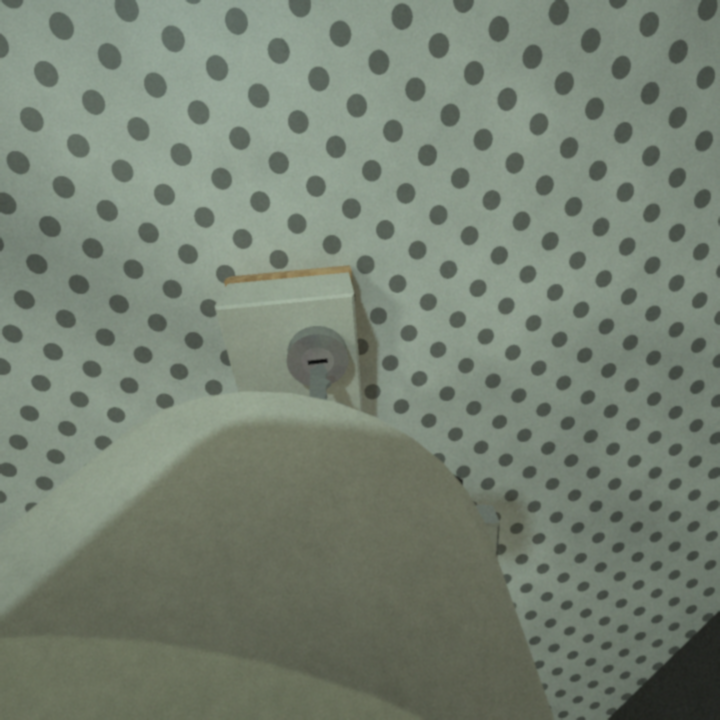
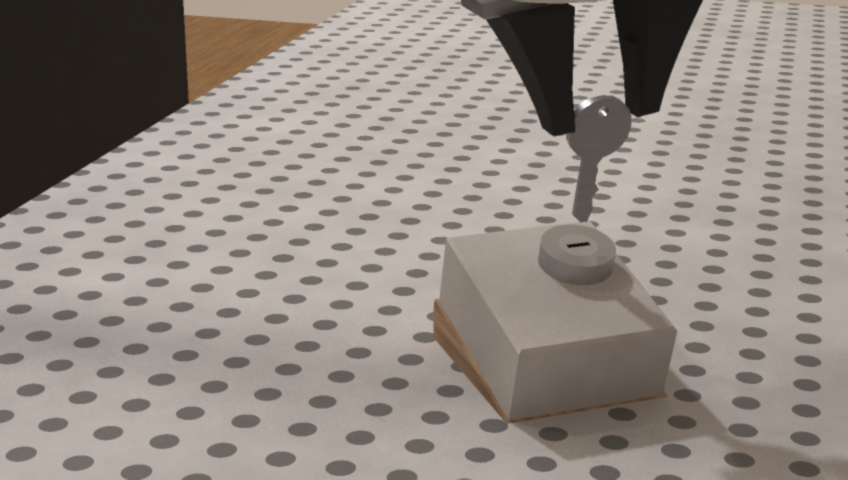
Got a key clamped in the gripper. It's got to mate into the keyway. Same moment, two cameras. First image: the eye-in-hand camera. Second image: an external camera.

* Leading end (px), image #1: (320, 366)
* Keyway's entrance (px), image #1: (317, 361)
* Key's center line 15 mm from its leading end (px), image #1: (321, 386)
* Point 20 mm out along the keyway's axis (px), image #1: (318, 386)
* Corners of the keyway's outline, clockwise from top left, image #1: (307, 360), (327, 358), (327, 362), (308, 364)
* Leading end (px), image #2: (582, 220)
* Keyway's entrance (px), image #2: (578, 245)
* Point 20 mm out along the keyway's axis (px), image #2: (586, 199)
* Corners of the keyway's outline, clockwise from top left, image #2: (566, 244), (588, 241), (590, 245), (568, 248)
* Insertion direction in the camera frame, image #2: [-0.09, 0.83, 0.54]
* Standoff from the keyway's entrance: 8.9 mm
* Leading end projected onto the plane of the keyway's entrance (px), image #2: (579, 240)
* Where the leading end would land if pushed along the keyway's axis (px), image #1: (320, 356)
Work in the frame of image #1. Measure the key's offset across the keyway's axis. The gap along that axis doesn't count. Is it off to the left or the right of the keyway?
right
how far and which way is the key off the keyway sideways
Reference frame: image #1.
1.2 mm right
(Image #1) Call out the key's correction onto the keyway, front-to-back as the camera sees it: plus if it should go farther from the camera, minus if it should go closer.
+2.7 mm
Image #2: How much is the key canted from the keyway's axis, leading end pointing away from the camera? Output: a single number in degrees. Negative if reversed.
0
